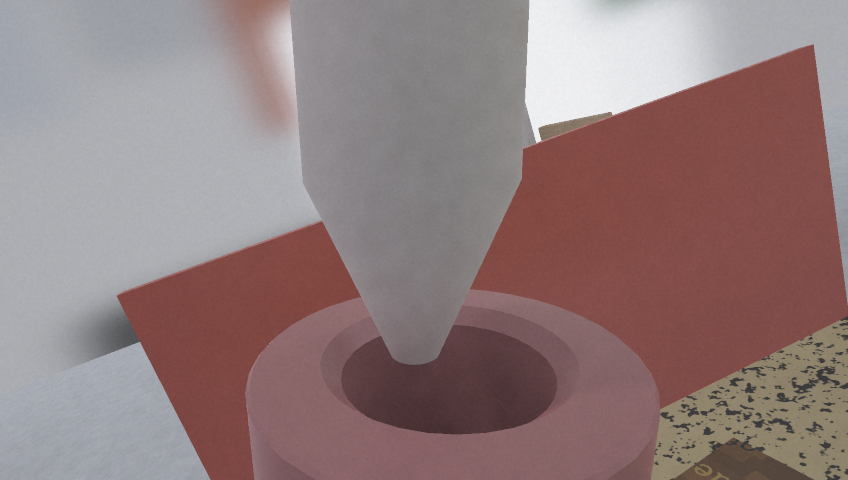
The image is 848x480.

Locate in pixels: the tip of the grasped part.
(415, 352)
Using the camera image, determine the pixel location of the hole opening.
(448, 352)
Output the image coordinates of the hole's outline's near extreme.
(452, 418)
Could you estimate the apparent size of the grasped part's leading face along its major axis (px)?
48 px
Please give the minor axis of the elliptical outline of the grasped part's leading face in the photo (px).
23 px
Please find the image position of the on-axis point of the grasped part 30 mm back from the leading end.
(410, 46)
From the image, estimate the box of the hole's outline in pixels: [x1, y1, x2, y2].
[340, 310, 558, 417]
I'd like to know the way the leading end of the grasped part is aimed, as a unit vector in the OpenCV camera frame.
[0.01, 0.97, 0.25]
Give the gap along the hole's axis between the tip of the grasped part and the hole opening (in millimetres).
0.6 mm
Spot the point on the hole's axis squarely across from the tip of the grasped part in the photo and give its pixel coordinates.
(448, 347)
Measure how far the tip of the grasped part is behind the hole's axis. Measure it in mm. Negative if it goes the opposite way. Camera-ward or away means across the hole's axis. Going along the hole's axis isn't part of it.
-1.1
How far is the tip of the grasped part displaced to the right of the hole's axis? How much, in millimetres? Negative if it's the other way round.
-3.5
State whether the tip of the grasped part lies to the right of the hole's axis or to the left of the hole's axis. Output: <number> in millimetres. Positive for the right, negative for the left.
-3.5
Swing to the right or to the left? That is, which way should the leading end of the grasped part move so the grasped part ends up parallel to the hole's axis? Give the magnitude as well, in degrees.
0 degrees
